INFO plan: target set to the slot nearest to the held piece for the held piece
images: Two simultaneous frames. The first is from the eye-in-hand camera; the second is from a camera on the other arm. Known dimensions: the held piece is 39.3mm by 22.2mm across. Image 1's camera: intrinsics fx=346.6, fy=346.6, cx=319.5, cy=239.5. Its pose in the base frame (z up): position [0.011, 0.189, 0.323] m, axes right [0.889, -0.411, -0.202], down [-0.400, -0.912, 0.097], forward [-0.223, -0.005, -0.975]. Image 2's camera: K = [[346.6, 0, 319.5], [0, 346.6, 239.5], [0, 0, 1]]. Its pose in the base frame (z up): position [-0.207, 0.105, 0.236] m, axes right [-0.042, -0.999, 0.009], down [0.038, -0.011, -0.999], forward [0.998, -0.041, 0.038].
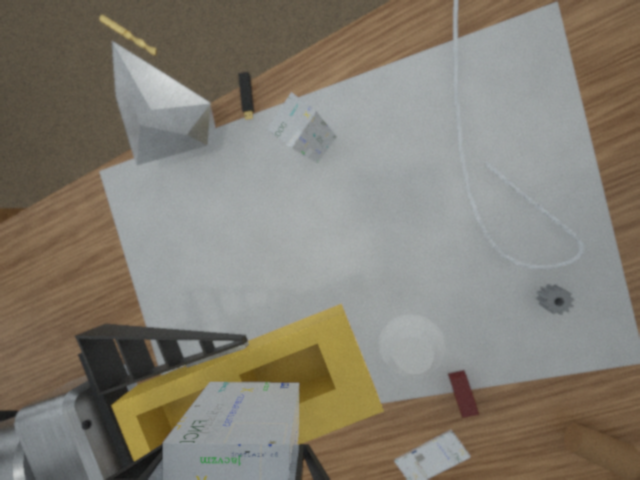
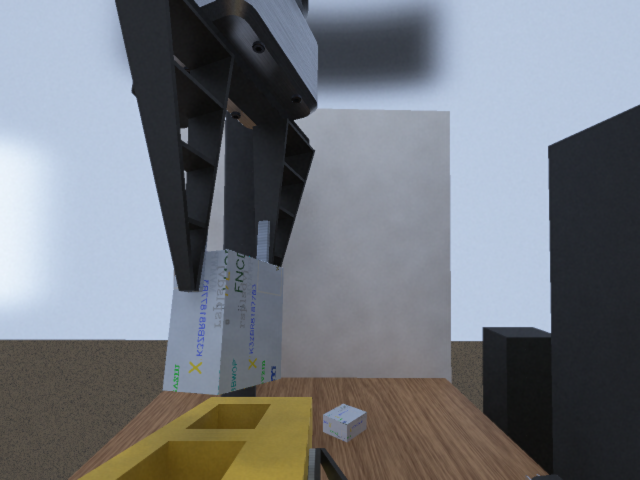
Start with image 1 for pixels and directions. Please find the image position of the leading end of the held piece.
(254, 407)
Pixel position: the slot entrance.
(287, 381)
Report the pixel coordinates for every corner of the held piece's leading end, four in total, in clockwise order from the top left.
(210, 381), (299, 383), (298, 433), (209, 432)
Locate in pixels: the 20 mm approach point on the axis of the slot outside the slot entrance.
(282, 401)
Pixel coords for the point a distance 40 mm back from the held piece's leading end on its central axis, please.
(230, 468)
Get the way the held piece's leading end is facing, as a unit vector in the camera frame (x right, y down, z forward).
[0.01, -0.01, 1.00]
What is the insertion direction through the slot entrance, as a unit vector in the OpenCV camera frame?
[0.01, -0.01, 1.00]
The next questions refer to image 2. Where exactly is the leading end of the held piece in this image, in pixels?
(227, 384)
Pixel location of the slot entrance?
(234, 414)
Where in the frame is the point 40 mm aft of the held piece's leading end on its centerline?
(234, 275)
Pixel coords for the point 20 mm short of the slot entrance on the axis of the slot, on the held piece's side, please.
(237, 361)
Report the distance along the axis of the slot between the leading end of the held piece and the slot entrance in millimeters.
13.4 mm
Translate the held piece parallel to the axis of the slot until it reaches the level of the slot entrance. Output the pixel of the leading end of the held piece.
(225, 424)
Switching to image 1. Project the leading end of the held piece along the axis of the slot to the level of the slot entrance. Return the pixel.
(259, 393)
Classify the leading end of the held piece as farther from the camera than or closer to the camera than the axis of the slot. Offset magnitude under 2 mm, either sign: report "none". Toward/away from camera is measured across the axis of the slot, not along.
farther
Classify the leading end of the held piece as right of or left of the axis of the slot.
left
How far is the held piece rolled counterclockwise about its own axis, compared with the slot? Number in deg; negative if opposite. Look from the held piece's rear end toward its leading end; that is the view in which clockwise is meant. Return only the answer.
-22
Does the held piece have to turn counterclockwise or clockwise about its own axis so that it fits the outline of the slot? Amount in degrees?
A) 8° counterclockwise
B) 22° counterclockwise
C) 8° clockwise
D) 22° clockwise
B
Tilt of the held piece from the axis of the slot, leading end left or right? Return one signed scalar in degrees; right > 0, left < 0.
0
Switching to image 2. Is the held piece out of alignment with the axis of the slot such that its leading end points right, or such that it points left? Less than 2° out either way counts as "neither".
neither
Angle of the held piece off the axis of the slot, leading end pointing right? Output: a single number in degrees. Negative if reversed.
0
